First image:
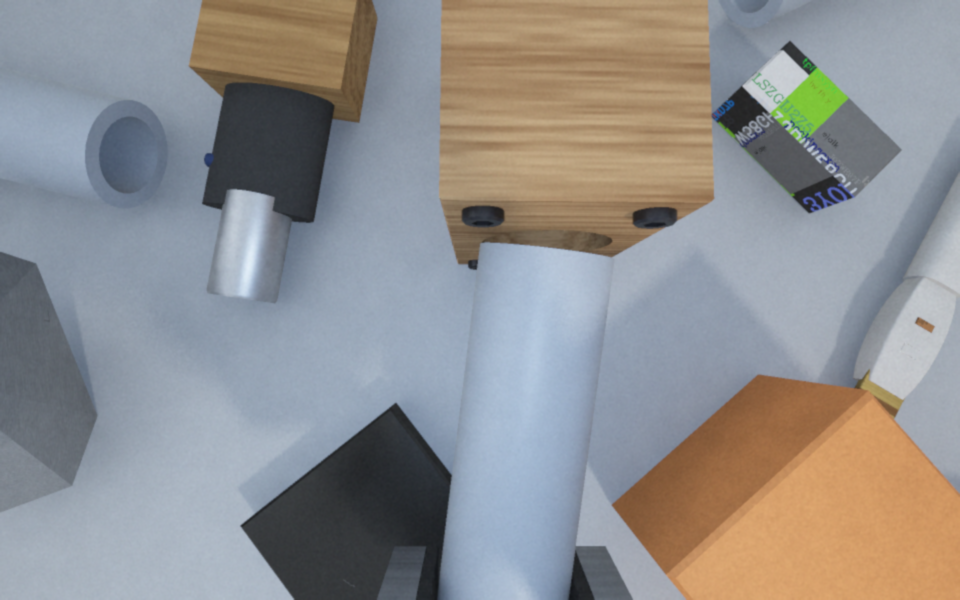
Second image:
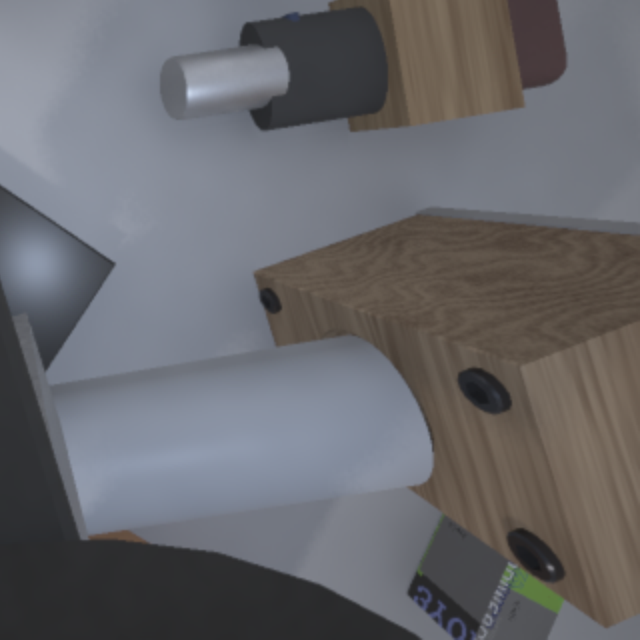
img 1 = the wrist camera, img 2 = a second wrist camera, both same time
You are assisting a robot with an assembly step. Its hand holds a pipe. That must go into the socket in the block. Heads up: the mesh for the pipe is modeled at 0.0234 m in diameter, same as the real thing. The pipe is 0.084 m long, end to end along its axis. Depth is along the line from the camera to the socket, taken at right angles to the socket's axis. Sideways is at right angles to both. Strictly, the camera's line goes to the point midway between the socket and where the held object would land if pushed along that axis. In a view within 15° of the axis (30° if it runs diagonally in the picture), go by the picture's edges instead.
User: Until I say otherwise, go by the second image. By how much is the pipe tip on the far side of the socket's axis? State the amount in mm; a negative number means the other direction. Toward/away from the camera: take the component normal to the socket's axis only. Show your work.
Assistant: The second image: leading end at (376, 405), socket at (369, 393)
The first image: leading end at (546, 251), socket at (545, 243)
Let g be the gap along the axis, d the offset away from the second image's camera, and s the offset downward in the second image
s ≈ 1.9 mm
In the second image it looks 0.2 mm out along the axis: 0.87 g + 0.49 d = 0.2
In the first image it looks 0.1 mm across the axis (right is positive): 0.47 d + 0.88 s = 0.1
Solving: g = 2.1 mm, d = -3.3 mm
=> -3.3

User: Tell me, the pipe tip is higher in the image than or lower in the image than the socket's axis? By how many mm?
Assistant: 1.9 mm lower

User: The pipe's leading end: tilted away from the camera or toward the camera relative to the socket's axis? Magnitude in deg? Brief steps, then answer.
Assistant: If it were straight, the pipe would be seen about 61° from end-on
It's seen about 63° from end-on
Its rear end leans 63 - 61 = 2° away from the camera, so its leading end points toward the camera
=> 2 degrees toward

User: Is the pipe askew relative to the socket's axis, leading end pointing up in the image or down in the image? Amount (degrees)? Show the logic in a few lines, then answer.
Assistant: Leading end at (376, 405)
50 mm back along its center line: (93, 450)
If it were straight, that would be at (109, 507)
The difference has a component of 59.0 px up in the image
At about 7.0 px/mm, that's 59.0 / 7.0 = 8.4 mm
Its rear end leans asin(8.4 / 50) = 10° that way, so its leading end points down in the image
=> 10 degrees down
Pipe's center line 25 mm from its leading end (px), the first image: (528, 391)
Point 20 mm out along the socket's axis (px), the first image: (546, 353)
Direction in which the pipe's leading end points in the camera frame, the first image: [0.12, -0.99, -0.05]
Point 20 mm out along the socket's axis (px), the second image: (271, 431)
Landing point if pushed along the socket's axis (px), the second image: (387, 401)
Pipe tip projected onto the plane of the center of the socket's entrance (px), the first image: (546, 239)
